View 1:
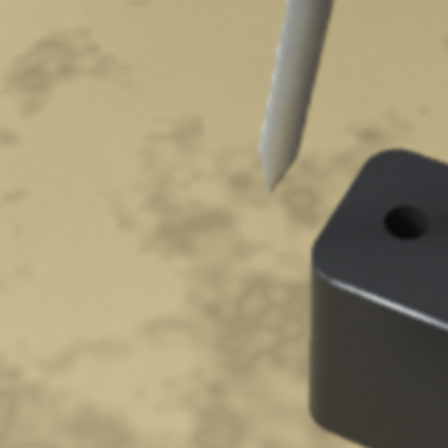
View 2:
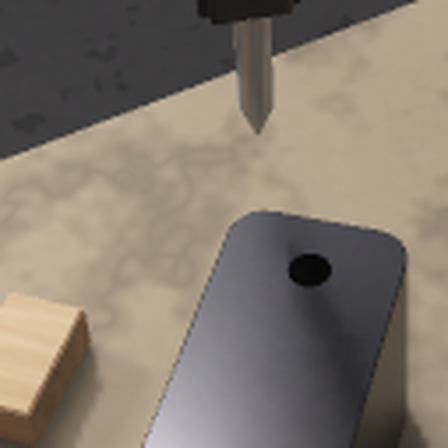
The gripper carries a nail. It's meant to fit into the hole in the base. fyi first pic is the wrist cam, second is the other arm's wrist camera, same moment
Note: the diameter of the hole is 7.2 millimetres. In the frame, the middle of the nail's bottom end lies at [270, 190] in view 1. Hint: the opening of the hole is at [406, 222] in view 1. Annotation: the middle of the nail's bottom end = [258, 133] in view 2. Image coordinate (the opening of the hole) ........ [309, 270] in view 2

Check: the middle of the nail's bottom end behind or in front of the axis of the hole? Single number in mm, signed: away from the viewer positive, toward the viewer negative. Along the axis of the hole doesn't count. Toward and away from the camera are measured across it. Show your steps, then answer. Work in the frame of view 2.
View 2: bottom at [258, 133], hole at [309, 270]
View 1: bottom at [270, 190], hole at [406, 222]
Let g be the gap along the axis, d the offset away from view 2's camera, and s the offset to the right in view 2
s ≈ -6.8 mm
In view 2 it looks 23.3 mm out along the axis: 0.63 g + 0.77 d + 0.01 s = 23.3
In view 1 it looks -20.3 mm across the axis (right is positive): -1.0 d - 0.01 s = -20.3
Solving: g = 12.2 mm, d = 20.4 mm
Final answer: 20.4

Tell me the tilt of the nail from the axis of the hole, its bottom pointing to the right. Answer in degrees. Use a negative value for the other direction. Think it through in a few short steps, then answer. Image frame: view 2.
Bottom at [258, 133]
20 mm back along its center line: [254, 61]
If it were straight, that would be at [250, 47]
The difference has a component of 3.1 px to the right
At about 6.28 px/mm, that's 3.1 / 6.28 = 0.5 mm
Its rear end leans asin(0.5 / 20) = 1° that way, so its bottom points to the left
Final answer: -1

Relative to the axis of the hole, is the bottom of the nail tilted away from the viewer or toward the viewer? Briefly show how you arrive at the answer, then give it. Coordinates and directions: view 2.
Bottom at [258, 133]
20 mm back along its center line: [254, 61]
If it were straight, that would be at [250, 47]
The difference has a component of 13.4 px toward the viewer
At about 4.31 px/mm, that's 13.4 / 4.31 = 3.1 mm
Its rear end leans asin(3.1 / 20) = 9° that way, so its bottom points away from the viewer
Final answer: Away
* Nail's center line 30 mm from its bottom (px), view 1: [303, 34]
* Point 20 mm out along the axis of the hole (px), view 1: [416, 132]
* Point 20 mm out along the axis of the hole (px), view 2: [304, 188]
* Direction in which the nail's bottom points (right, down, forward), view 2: [0.01, 0.60, 0.80]
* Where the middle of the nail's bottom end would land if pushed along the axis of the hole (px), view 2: [262, 182]
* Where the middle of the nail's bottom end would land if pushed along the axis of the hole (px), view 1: [271, 242]
